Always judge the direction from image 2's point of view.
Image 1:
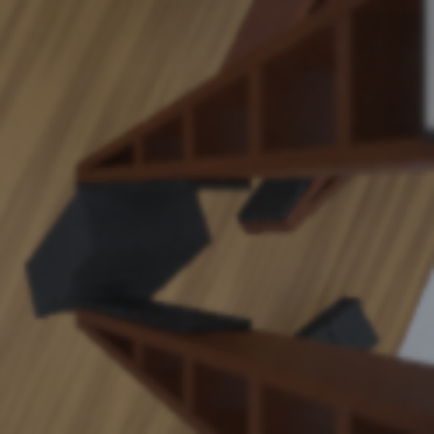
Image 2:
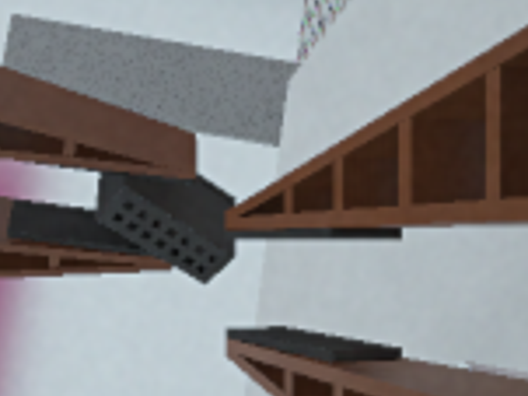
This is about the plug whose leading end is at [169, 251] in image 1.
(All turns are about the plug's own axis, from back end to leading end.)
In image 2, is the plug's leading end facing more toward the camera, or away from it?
toward
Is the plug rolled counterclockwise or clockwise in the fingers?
clockwise
